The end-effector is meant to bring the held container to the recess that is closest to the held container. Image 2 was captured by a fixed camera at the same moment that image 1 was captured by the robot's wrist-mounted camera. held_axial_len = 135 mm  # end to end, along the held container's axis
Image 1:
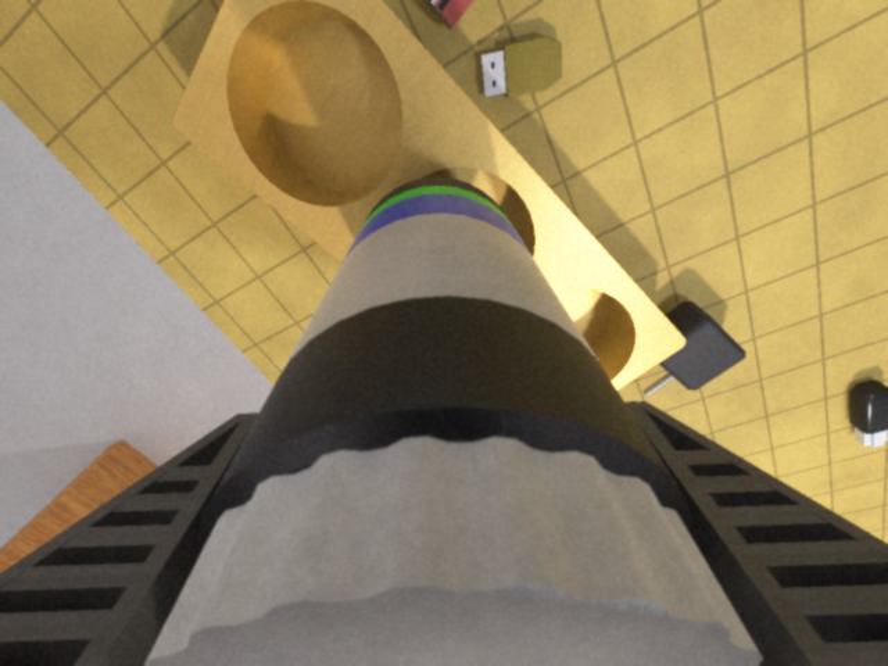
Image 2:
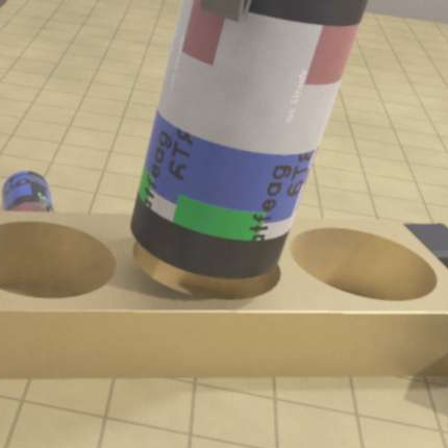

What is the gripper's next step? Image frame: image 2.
Swing the held container's tail end 3 degrees to the left and 3 degrees nearer to the camera, pivoting on its leading end. Move the held container 2.8 mm to the right and 8.4 mm further from the camera. Then guide it straight in.
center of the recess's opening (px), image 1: (459, 248)
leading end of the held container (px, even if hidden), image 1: (437, 259)
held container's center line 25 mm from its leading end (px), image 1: (438, 285)
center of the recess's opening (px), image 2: (206, 259)
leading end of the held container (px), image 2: (203, 243)
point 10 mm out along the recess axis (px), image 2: (210, 239)
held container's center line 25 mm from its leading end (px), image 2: (218, 188)
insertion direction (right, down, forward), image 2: [-0.09, 0.83, 0.55]
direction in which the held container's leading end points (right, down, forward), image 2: [-0.15, 0.84, 0.52]
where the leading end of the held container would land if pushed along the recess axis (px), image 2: (197, 267)
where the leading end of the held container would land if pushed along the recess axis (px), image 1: (438, 250)
